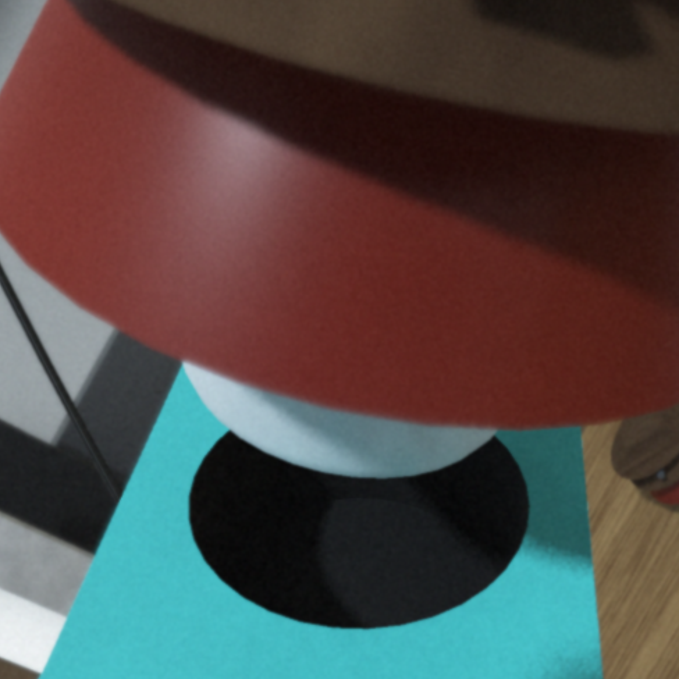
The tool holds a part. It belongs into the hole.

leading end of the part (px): (346, 369)
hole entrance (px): (358, 491)
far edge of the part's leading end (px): (346, 287)
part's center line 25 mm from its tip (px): (407, 82)
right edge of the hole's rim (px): (527, 489)
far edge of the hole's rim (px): (356, 387)
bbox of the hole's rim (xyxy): [189, 387, 528, 629]
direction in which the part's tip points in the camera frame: [-0.17, 0.71, 0.68]
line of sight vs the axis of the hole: 45 degrees
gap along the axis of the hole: 13.6 mm
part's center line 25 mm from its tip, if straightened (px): (342, 77)
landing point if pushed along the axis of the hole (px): (348, 478)

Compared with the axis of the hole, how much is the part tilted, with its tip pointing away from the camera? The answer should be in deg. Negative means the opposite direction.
-1

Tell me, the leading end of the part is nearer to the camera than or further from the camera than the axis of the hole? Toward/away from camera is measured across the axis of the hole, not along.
further

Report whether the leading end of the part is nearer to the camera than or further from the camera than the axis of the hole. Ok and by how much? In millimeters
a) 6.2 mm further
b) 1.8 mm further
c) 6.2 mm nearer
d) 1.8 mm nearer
b

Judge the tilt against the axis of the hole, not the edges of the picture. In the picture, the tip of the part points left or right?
left

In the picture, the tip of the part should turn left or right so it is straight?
right
